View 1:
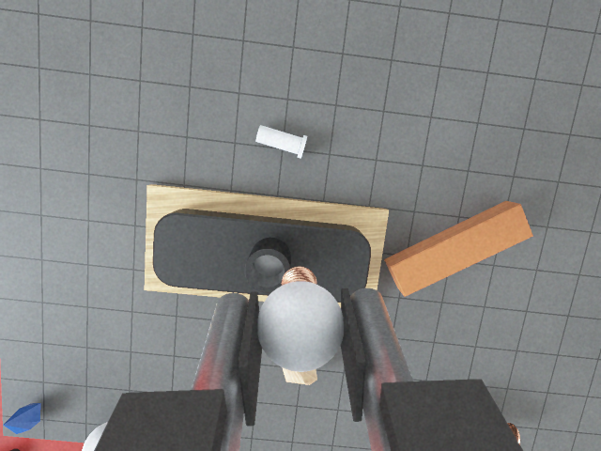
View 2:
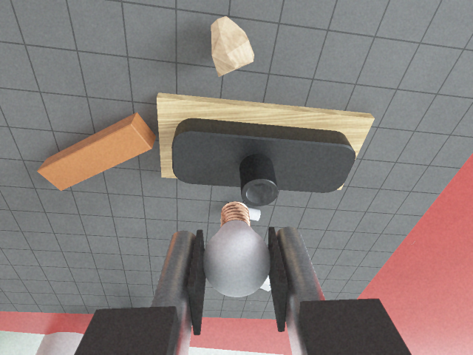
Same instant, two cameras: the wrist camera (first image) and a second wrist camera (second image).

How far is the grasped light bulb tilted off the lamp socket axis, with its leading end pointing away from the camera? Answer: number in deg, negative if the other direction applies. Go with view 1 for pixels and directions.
-7
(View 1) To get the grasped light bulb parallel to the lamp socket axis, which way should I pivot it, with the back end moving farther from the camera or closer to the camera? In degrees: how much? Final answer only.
7 degrees closer
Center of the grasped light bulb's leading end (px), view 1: x=299, y=281
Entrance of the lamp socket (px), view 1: x=267, y=271
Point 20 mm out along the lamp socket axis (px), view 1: x=263, y=287
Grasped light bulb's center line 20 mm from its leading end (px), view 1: x=300, y=307
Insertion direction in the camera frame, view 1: [-0.02, -0.19, 0.98]
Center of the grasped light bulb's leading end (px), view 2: x=235, y=211
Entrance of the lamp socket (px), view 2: x=259, y=193
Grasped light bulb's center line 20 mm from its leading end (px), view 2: x=236, y=241
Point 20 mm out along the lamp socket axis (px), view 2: x=263, y=222
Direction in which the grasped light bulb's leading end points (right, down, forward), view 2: [-0.03, -0.55, 0.84]
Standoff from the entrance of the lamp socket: 12.9 mm
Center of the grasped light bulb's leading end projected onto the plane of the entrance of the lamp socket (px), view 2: x=234, y=193
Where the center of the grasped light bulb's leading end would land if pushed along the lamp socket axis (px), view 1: x=298, y=271
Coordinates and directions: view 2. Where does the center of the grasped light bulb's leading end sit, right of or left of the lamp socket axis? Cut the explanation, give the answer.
Left
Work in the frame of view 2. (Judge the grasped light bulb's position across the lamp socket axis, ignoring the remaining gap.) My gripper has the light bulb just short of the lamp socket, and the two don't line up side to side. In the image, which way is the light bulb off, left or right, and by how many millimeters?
Left, 13.3 mm
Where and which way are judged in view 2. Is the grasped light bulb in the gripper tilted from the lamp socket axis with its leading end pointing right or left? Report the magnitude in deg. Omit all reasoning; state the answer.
0 degrees
